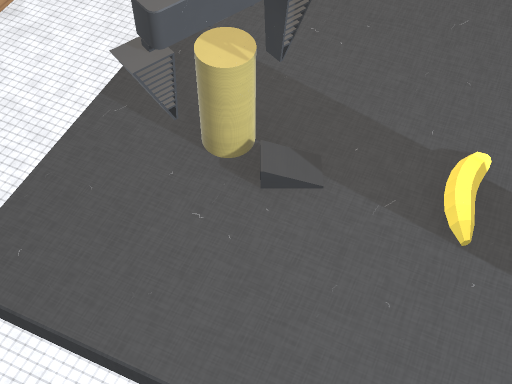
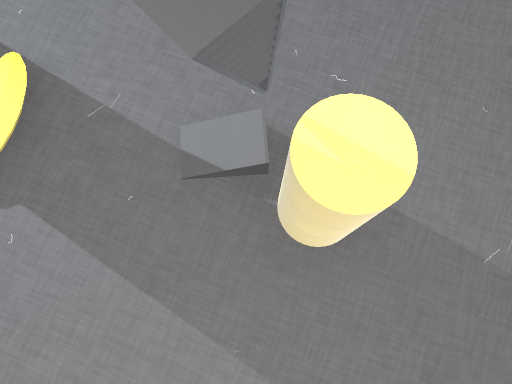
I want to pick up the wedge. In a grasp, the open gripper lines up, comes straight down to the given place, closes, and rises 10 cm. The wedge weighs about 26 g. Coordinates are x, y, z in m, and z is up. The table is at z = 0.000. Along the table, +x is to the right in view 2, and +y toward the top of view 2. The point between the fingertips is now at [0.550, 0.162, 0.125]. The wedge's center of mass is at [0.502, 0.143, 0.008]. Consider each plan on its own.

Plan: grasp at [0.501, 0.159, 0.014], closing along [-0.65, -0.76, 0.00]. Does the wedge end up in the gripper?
No

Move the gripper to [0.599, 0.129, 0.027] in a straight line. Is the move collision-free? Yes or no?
No

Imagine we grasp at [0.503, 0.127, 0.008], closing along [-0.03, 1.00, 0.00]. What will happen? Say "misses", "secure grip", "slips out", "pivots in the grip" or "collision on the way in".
secure grip

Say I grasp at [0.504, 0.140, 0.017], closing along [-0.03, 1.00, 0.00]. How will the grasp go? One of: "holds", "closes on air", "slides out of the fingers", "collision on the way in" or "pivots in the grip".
holds

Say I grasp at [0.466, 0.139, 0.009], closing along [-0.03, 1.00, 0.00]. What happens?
The fingers miss it, and close on air.

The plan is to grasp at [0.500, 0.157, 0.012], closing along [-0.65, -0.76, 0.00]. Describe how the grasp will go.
It slips out of the fingers as they lift.

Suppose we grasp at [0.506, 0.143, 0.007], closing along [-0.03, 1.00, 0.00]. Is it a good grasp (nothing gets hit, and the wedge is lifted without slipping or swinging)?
Yes.

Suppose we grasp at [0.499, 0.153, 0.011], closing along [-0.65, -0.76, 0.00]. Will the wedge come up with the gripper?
No.

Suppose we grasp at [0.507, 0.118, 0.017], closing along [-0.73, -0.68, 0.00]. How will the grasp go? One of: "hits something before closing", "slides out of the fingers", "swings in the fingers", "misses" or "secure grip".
slides out of the fingers
